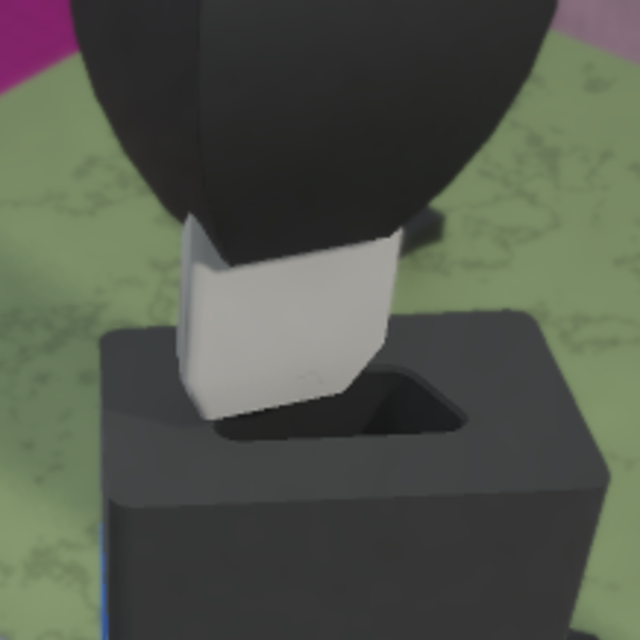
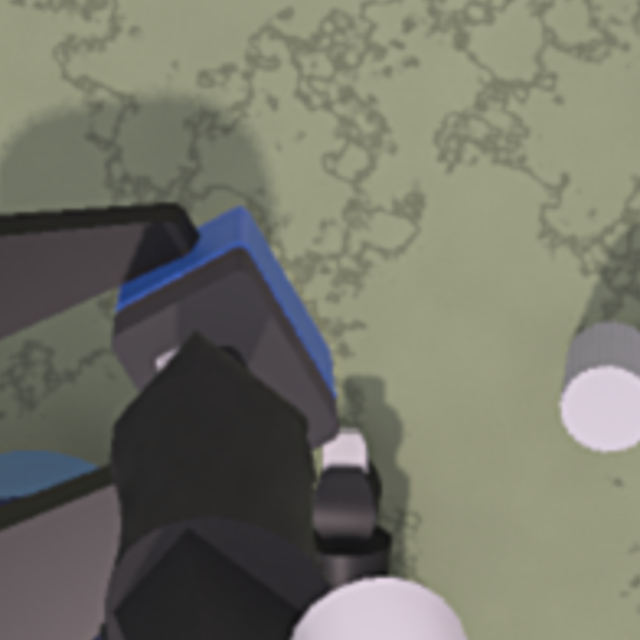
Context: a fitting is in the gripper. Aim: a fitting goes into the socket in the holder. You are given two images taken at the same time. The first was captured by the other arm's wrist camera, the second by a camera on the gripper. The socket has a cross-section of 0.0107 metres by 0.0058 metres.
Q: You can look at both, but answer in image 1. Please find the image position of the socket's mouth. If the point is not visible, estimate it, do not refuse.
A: (334, 400)

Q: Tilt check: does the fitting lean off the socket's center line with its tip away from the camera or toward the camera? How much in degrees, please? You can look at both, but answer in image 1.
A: Toward, 2 degrees

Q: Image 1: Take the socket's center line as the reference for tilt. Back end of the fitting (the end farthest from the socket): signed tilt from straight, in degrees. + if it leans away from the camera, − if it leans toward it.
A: 2°

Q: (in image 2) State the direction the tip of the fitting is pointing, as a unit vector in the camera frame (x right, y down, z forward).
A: [-0.02, -0.33, 0.94]

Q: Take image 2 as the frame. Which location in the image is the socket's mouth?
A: (225, 388)

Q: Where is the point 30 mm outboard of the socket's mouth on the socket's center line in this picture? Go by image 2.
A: (223, 507)

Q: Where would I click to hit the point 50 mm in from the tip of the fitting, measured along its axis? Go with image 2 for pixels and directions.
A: (221, 583)

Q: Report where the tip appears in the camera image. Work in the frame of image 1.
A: (259, 389)

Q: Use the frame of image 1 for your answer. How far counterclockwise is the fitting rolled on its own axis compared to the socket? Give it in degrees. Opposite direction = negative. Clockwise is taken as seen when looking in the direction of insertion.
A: +21

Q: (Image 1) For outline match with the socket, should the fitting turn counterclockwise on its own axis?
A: No

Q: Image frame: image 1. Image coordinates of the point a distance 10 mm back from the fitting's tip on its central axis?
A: (282, 152)

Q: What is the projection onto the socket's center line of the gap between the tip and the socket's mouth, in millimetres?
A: 0.9 mm

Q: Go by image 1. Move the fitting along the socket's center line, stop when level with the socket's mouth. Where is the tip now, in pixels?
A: (258, 407)

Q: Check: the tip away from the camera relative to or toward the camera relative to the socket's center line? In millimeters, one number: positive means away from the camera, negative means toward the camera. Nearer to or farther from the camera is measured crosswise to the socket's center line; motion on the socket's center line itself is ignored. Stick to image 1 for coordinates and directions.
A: -0.8

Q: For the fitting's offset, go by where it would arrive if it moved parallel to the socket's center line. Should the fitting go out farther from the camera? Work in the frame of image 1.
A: Yes

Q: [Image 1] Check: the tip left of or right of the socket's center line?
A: Left

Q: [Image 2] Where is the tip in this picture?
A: (206, 364)

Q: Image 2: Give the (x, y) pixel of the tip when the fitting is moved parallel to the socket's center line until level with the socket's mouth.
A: (206, 361)

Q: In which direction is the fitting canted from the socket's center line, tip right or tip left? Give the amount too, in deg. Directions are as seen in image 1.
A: Left, 1 degree
